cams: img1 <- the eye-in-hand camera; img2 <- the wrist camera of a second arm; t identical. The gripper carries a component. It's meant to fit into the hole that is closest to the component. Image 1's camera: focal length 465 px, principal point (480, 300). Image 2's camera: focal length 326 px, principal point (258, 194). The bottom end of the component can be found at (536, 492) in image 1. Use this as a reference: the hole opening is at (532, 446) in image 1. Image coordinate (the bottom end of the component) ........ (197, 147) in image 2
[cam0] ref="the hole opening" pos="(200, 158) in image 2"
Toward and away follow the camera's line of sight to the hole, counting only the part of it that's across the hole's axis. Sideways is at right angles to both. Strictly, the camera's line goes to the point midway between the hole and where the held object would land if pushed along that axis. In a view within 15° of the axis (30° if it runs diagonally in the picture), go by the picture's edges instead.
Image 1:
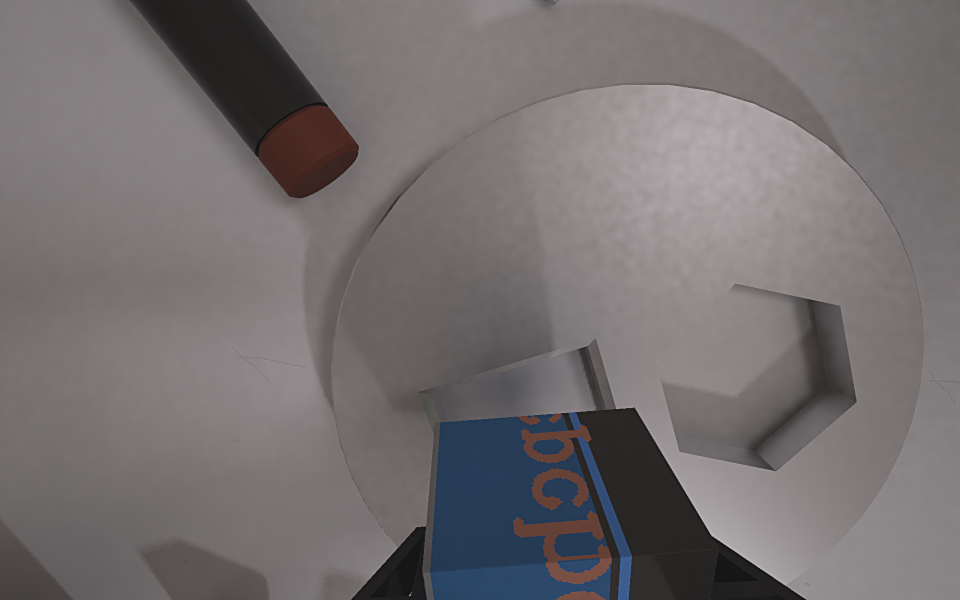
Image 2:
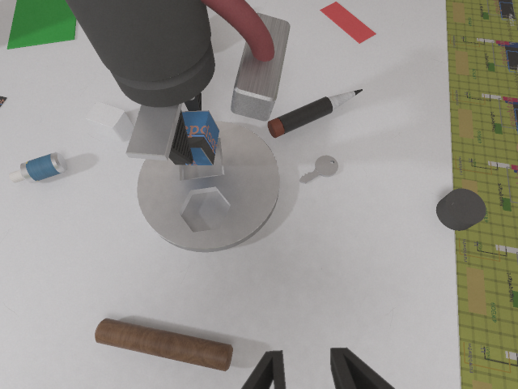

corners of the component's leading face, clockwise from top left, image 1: (435, 422), (634, 407), (624, 552), (452, 566)
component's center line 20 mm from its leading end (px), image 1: (556, 589)
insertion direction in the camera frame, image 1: [0.02, -0.21, 0.98]
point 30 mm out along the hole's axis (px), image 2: (194, 141)
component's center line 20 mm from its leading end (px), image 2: (189, 135)
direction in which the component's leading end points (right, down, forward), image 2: [0.19, 0.38, 0.90]
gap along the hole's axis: 18 mm
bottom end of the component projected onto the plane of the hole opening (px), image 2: (201, 157)
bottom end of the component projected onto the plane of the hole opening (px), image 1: (528, 443)
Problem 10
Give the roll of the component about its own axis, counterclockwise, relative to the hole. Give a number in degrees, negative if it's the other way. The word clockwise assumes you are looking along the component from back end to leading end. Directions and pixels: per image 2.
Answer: -14
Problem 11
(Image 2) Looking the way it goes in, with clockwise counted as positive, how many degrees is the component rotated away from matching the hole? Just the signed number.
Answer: +14
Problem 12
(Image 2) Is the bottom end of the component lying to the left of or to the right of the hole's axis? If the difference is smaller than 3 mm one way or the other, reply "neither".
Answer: neither
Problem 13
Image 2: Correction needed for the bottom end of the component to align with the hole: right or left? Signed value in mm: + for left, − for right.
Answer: 1
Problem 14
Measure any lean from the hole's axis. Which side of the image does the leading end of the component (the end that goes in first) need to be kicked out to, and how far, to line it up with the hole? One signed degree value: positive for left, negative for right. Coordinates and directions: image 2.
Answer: 9°
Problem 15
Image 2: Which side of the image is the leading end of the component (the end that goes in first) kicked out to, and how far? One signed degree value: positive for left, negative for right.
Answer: -9°
